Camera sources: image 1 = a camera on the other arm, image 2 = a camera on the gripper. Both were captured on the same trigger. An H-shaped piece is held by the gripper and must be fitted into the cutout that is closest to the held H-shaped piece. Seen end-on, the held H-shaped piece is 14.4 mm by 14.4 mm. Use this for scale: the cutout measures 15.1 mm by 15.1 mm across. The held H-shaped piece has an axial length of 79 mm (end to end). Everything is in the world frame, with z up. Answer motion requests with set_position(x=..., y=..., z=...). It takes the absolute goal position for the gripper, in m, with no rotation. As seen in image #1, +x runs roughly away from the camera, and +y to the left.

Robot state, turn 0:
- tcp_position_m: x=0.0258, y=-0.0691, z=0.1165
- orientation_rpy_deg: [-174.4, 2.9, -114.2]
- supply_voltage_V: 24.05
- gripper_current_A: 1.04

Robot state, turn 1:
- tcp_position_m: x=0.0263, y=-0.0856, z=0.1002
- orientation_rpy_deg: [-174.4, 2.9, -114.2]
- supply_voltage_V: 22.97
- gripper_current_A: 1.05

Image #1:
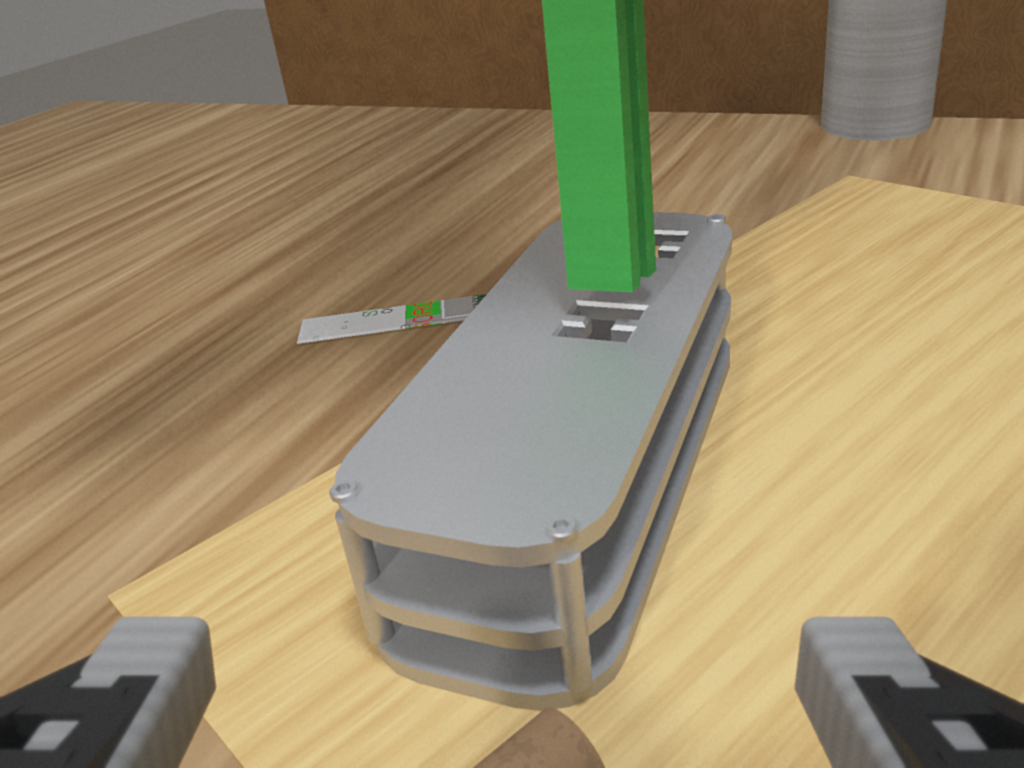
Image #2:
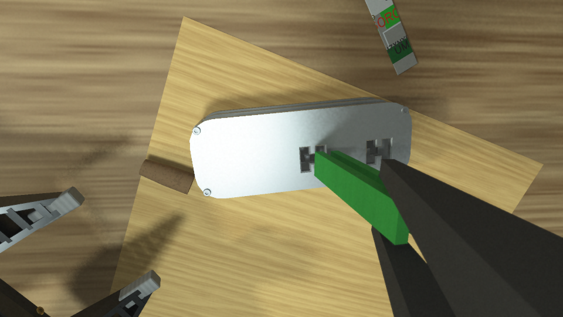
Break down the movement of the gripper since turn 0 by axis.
x=0.0005, y=-0.0165, z=-0.0163
